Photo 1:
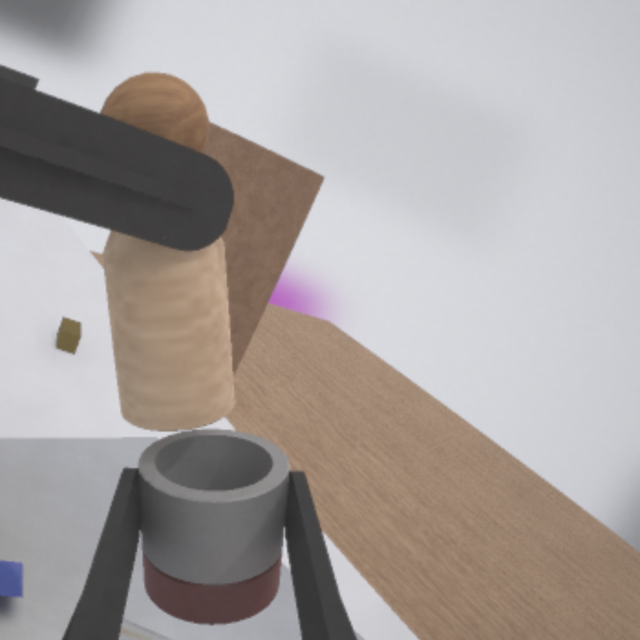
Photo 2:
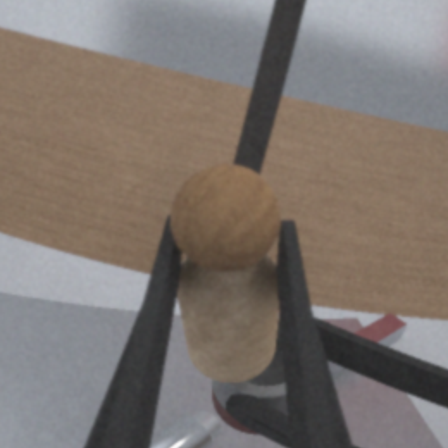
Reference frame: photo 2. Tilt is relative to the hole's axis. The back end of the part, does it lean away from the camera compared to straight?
No
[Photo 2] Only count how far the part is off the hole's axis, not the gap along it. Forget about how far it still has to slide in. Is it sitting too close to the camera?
Yes
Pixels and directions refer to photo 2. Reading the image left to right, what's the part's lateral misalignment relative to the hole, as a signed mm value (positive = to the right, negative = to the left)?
-10.9 mm
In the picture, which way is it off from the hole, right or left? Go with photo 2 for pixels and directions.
left
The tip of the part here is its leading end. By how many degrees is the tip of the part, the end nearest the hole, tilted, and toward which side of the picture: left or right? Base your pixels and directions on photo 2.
2° to the right
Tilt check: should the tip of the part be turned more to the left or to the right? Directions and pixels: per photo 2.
left
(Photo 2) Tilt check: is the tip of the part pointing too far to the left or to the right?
right
